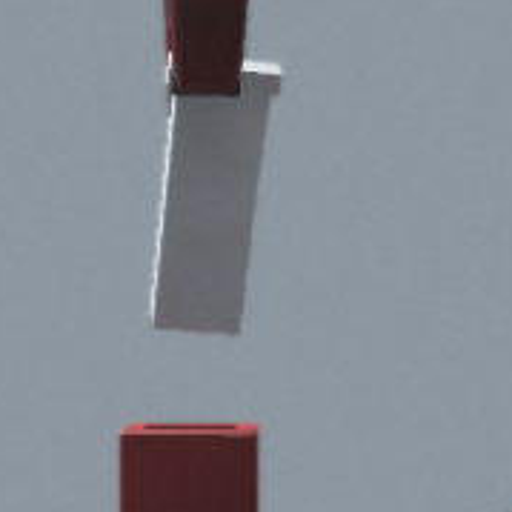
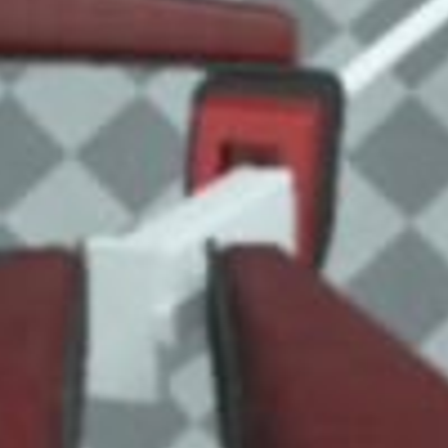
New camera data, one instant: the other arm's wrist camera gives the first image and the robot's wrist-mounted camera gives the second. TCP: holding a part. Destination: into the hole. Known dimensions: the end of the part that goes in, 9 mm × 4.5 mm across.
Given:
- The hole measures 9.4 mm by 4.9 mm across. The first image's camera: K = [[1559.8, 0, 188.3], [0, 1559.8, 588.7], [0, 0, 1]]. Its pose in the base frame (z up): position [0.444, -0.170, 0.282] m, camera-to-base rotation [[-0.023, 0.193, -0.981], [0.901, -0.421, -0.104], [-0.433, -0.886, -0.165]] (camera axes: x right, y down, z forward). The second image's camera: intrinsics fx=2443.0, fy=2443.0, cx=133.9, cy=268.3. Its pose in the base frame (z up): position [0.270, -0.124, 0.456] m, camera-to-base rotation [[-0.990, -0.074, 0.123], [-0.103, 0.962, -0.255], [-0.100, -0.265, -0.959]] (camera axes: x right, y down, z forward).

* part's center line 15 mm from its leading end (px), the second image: (186, 280)
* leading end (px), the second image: (266, 227)

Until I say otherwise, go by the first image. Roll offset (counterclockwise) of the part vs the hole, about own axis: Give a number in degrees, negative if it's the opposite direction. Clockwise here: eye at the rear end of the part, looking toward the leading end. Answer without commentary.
+5

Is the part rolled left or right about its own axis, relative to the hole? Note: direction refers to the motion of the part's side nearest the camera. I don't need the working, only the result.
right

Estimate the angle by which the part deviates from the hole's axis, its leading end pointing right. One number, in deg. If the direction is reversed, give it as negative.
-6
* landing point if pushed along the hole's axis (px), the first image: (194, 424)
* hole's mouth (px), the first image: (190, 426)
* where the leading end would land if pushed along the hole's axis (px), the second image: (277, 206)
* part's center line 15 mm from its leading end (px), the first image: (211, 179)
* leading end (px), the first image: (194, 326)
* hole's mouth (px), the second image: (246, 200)
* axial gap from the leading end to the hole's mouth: 10.0 mm
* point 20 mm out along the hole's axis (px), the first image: (190, 225)
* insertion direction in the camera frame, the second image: [0.13, -0.18, 0.97]

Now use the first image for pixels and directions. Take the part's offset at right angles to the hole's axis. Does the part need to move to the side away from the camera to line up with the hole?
No

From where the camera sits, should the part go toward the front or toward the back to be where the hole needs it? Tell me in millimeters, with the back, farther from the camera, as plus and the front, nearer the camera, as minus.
-2.5 mm

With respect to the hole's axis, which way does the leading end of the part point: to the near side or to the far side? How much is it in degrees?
17° to the far side

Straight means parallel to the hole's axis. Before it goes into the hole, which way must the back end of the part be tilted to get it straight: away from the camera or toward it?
The back end must be tilted 17° away from the camera.
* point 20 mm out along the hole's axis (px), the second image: (221, 242)

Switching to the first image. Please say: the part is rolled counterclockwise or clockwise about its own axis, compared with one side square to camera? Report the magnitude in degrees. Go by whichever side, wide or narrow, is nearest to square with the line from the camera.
4° counterclockwise
